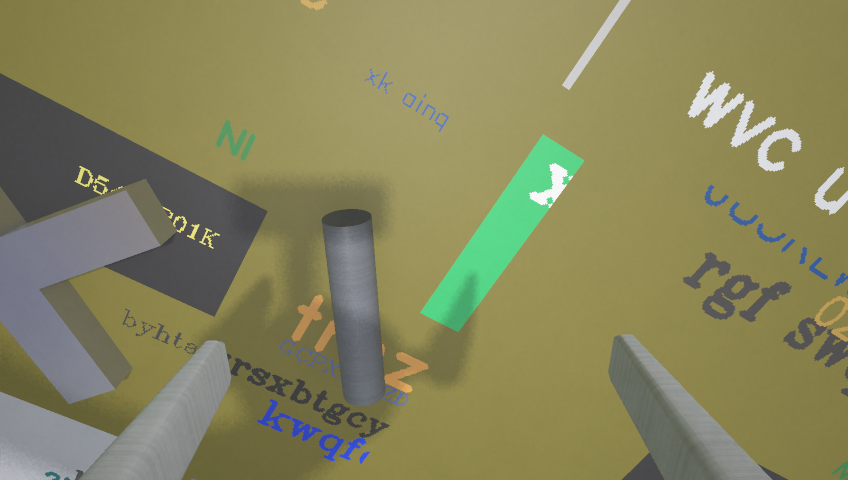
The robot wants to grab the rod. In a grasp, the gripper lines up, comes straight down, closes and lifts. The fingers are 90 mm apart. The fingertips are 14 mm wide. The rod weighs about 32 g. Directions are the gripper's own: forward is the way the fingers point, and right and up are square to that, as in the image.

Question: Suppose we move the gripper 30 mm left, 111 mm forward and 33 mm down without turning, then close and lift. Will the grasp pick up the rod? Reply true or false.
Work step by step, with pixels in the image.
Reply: Open fingertips: (255, 271) and (450, 268)
Their height above the table: 10 mm
Way in: clear.
The fingers overlap it by 12 mm from their tips.
Width at the pads: 21 mm
Once gripped, the pads press on it head-on.
Weight: about 32 g
Center of mass: (356, 311), 22 mm horizontally from the middle of where it's gripped
The pads can hold that.
Answer: true

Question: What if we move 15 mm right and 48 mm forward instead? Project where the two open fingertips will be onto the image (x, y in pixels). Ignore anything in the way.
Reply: (326, 267) and (604, 263)
